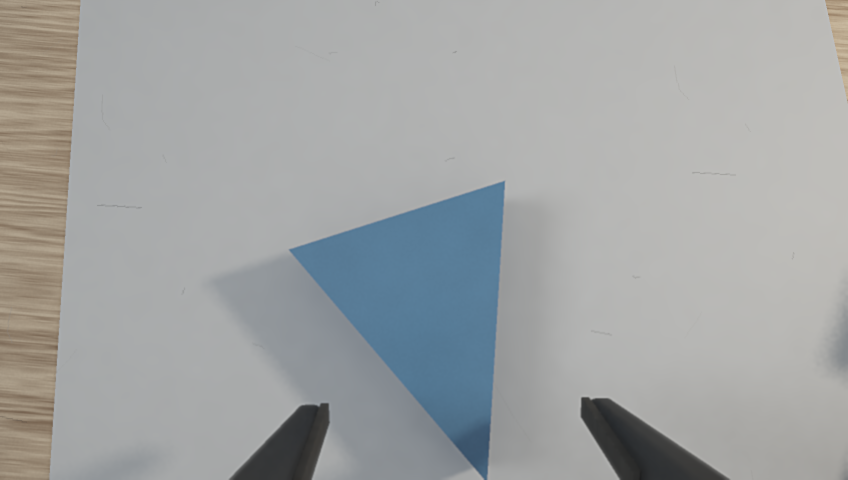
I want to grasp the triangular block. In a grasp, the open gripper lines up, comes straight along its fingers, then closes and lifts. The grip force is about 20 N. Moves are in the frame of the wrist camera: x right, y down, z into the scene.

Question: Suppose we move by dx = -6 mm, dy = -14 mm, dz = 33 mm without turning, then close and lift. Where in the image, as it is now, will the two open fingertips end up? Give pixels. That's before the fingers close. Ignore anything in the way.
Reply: (328, 340) and (536, 335)

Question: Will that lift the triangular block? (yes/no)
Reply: yes

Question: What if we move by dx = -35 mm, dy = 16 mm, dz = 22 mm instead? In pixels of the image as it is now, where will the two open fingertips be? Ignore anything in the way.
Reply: (231, 442) and (451, 436)

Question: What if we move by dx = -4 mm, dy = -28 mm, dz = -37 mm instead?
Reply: (280, 334) and (607, 327)

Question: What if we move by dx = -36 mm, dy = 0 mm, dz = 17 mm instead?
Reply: (224, 395) and (451, 390)

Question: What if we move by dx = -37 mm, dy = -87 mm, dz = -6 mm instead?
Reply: (188, 98) and (449, 93)
